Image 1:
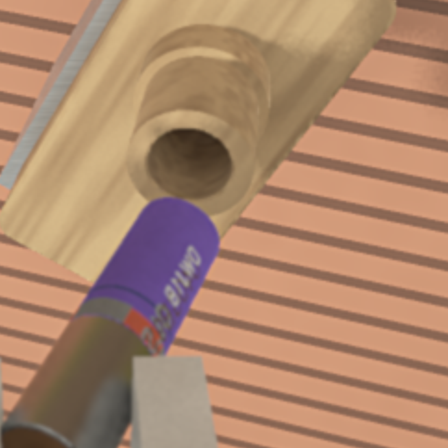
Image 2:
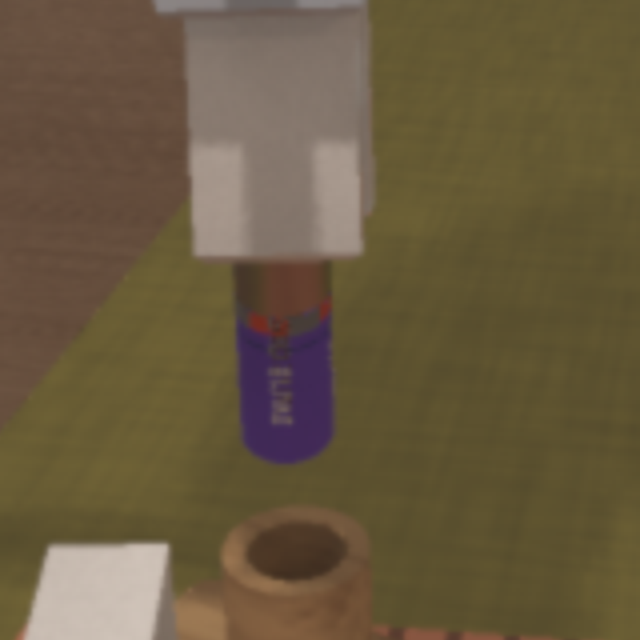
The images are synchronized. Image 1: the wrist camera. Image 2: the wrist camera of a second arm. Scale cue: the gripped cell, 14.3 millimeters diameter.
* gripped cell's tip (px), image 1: (179, 232)
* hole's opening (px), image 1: (189, 165)
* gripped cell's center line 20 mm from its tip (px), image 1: (133, 311)
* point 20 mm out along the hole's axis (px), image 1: (176, 232)
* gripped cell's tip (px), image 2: (287, 431)
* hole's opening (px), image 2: (296, 548)
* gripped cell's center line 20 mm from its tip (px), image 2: (284, 334)
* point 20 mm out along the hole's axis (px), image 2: (292, 438)
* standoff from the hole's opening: 20.9 mm
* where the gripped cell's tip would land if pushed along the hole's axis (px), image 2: (291, 546)
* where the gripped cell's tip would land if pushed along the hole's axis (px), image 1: (192, 162)
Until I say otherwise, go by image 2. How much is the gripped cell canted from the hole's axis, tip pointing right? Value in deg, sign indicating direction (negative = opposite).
0.0
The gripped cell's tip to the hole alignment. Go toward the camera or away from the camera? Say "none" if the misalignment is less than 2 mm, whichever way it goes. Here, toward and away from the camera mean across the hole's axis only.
none
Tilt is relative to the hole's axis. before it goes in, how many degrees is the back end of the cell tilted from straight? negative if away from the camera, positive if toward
+13.4°
